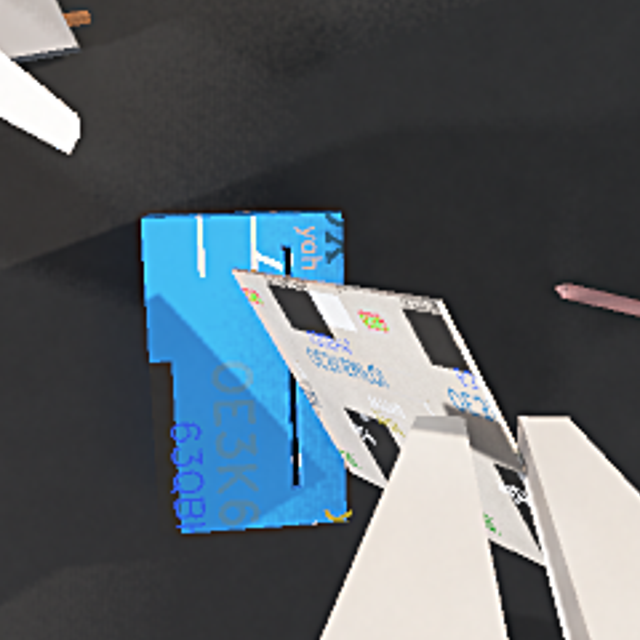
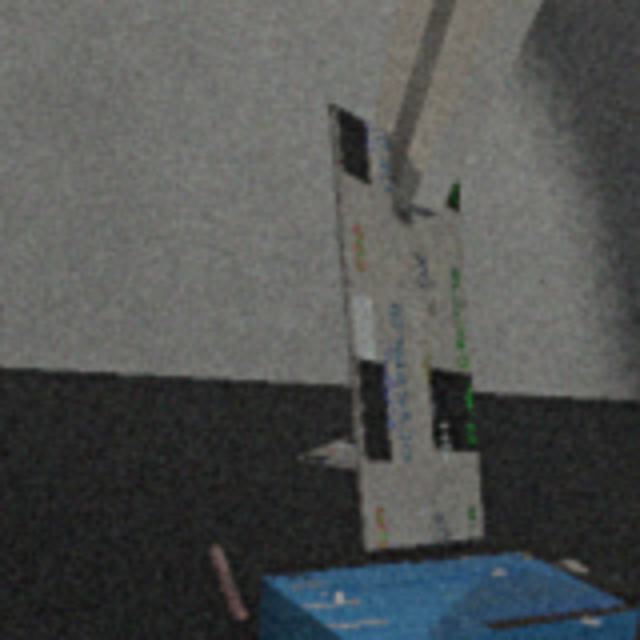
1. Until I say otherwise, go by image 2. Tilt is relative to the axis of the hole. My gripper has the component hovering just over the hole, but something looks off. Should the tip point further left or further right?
Further left.
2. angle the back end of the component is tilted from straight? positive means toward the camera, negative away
-15.3°
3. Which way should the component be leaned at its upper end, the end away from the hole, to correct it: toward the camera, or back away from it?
Toward the camera
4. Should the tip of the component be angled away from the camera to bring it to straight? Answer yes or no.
yes
